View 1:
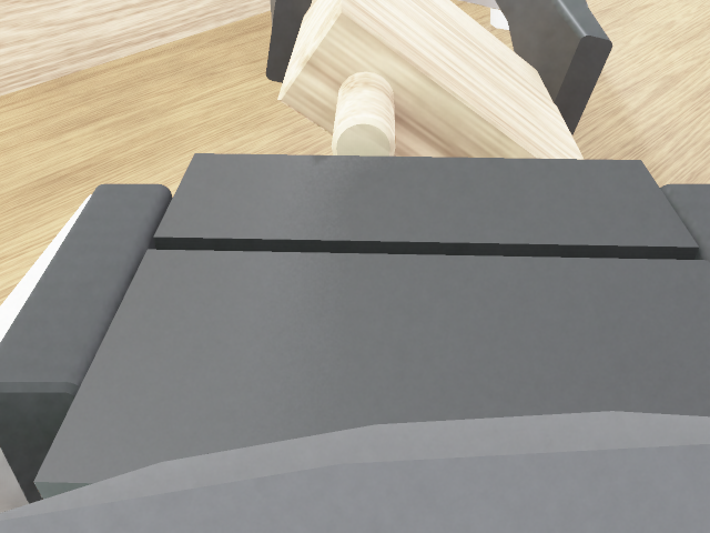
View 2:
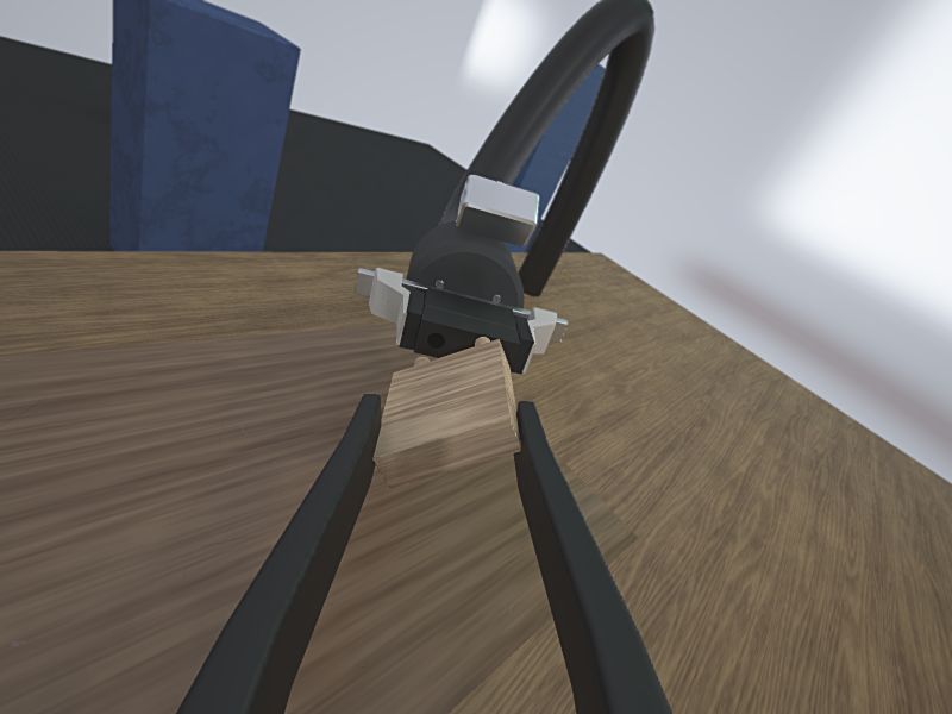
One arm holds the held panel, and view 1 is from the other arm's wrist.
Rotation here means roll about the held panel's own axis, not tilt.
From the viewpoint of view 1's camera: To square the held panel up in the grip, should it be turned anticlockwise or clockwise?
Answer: Anticlockwise

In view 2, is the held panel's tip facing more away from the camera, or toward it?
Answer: Away
